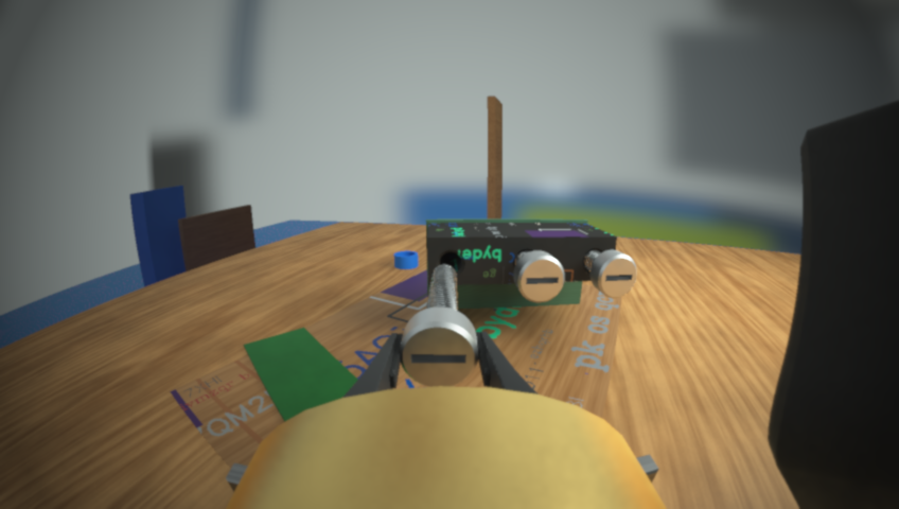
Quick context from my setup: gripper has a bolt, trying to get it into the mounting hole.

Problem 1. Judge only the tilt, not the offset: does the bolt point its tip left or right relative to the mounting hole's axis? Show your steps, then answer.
Tip at (444, 275)
50 mm back along its center line: (442, 306)
If it were straight, that would be at (446, 306)
The difference has a component of 4.4 px left
At about 1.97 px/mm, that's 4.4 / 1.97 = 2.2 mm
Its rear end leans asin(2.2 / 50) = 3° that way, so its tip points right
Answer: Right
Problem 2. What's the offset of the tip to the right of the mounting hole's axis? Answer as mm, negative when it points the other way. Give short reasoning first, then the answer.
Tip at (444, 275), mounting hole at (450, 263)
Gap along the axis ≈ 21.3 mm
Pushed straight in, it lands at (443, 266)
Its miss has a component of 7.5 px left
Scale that way ≈ 1.42 px/mm
Offset = 7.5 / 1.42 = 5.3 mm
Answer: -5.3
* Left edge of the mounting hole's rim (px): (439, 264)
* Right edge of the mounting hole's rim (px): (462, 262)
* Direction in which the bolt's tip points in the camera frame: [0.01, -0.26, 0.97]
